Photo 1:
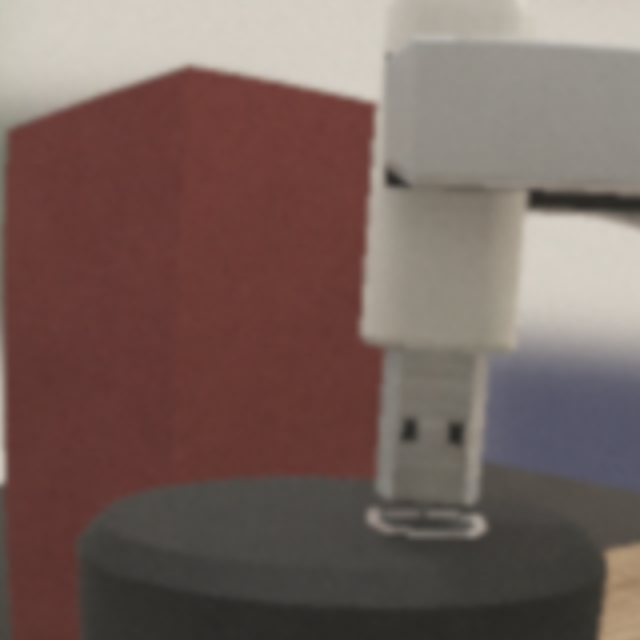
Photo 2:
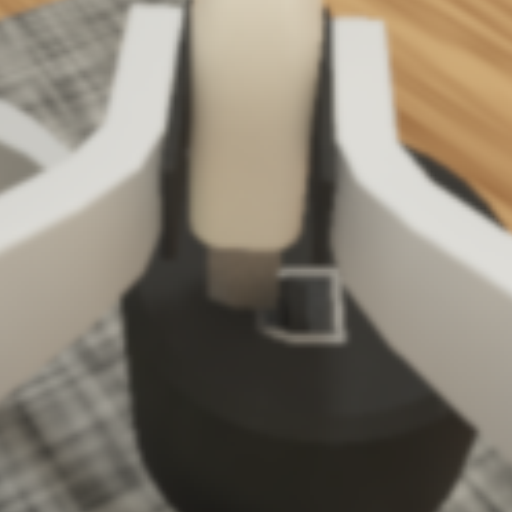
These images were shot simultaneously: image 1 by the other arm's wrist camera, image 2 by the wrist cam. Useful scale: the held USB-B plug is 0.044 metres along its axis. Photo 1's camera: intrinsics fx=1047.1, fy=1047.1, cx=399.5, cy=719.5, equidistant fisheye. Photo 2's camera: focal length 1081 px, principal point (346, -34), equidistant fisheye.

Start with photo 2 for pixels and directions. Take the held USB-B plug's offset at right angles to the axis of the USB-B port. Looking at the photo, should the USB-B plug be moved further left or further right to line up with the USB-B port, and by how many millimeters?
Further right, 6 mm
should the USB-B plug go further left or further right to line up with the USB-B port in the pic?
further right
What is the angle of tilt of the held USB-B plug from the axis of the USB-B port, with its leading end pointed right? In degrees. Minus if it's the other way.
0
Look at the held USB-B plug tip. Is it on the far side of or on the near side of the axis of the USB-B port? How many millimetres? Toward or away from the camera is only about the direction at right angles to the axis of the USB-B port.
0 mm
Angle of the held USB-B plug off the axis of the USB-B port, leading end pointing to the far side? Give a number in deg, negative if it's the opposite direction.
0
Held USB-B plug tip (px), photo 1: (426, 497)
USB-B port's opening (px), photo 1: (427, 523)
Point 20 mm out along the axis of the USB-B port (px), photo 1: (442, 291)
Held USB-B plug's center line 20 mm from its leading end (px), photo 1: (444, 247)
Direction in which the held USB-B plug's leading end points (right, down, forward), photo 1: [-0.07, 0.93, 0.37]
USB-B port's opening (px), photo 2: (298, 304)
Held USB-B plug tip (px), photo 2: (243, 279)
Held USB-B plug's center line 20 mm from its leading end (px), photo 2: (249, 151)
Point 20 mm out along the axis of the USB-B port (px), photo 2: (312, 181)
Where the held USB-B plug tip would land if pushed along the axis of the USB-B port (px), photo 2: (242, 297)
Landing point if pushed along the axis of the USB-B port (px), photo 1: (423, 537)
